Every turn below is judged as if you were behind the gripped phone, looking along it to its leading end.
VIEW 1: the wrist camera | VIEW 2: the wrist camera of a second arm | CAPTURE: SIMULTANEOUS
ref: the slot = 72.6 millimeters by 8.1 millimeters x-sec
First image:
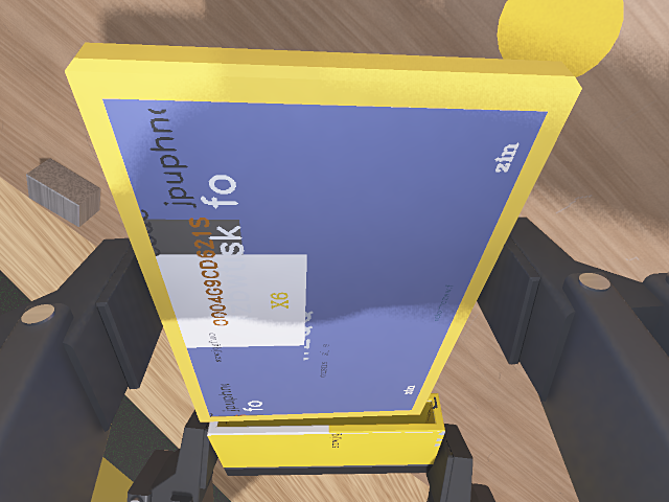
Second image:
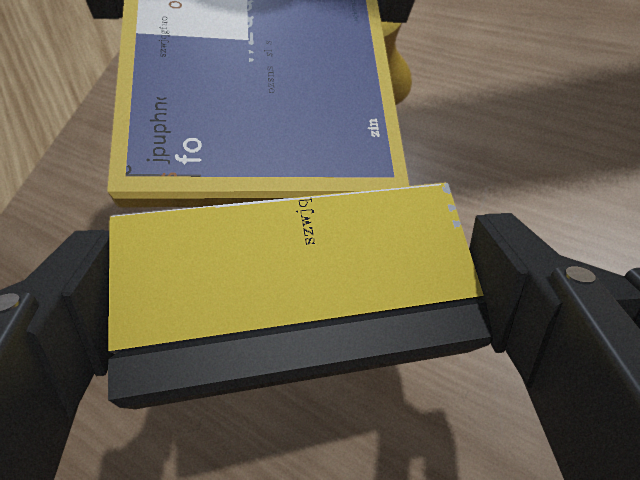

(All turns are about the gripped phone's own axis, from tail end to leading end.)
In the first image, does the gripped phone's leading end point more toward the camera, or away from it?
Away
